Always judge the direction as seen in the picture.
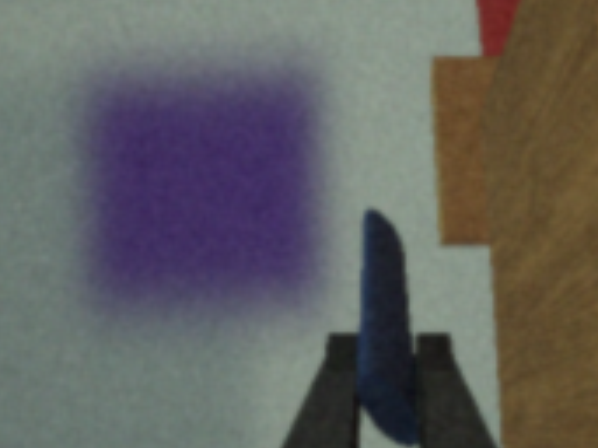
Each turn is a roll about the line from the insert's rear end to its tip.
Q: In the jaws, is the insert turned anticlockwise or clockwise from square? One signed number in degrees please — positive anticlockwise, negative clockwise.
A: 30

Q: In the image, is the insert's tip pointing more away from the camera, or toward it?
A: away
